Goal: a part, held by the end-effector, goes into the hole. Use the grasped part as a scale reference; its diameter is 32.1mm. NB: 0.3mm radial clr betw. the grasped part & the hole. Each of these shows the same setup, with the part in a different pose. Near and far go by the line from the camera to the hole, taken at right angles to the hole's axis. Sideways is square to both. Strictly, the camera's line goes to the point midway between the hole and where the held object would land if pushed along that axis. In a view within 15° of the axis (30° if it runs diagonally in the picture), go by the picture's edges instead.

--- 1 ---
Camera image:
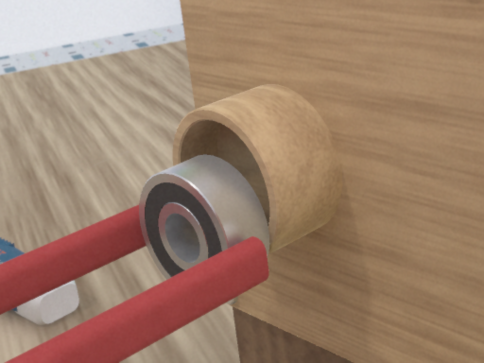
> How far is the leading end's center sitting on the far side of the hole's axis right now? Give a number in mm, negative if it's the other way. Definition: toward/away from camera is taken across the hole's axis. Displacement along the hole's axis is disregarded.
4

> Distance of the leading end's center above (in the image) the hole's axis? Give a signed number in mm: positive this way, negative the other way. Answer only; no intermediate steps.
-7
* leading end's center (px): [221, 217]
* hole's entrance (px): [221, 186]

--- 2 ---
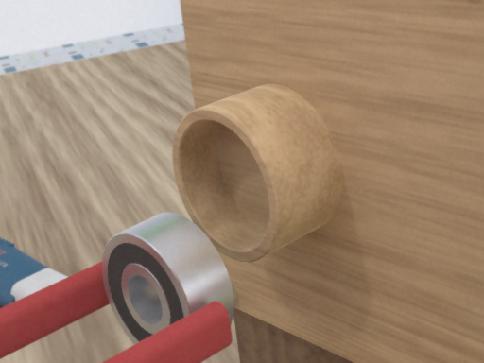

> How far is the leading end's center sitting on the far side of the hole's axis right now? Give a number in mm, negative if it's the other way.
9

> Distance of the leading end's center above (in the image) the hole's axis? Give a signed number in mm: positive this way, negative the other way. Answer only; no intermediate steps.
-16
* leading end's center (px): [186, 276]
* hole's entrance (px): [221, 186]

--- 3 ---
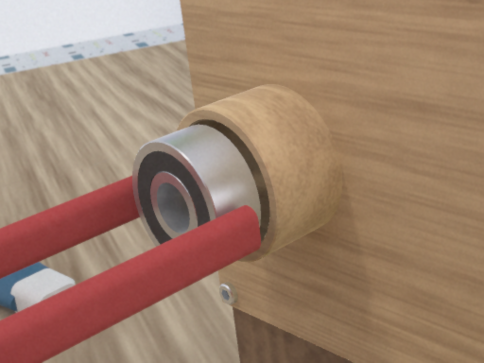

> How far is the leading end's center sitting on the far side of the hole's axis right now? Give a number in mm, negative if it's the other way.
0

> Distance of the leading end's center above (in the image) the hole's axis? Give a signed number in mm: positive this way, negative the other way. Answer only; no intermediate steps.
0
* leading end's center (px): [214, 189]
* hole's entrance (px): [221, 186]
